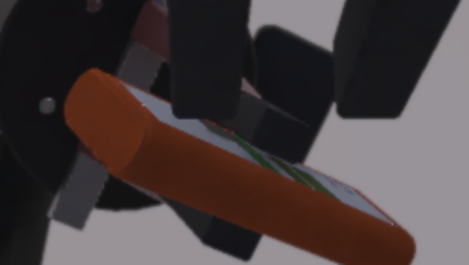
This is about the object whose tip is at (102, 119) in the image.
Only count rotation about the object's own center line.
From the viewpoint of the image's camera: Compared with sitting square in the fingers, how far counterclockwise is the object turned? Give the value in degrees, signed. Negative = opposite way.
-8

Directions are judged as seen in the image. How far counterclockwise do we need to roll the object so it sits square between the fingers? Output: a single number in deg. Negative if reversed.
8

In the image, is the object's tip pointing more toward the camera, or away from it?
Toward

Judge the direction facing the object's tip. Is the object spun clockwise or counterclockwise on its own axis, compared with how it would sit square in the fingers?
Clockwise
